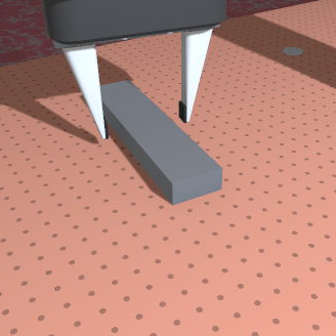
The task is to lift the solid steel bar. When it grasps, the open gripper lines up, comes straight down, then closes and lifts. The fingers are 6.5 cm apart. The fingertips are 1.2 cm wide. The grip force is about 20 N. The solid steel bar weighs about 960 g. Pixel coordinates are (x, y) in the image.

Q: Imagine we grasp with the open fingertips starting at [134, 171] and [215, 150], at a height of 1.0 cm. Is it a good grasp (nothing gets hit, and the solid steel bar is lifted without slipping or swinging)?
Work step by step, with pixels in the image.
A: Way in: clear.
The fingers overlap it by 0.8 cm from their tips.
Width at the pads: 3.8 cm
Once gripped, the pads press on it head-on.
Weight: about 960 g
Center of mass: [146, 131], 5.4 cm horizontally from the middle of where it's gripped
That's more twist than the pads can resist.
Answer: No.
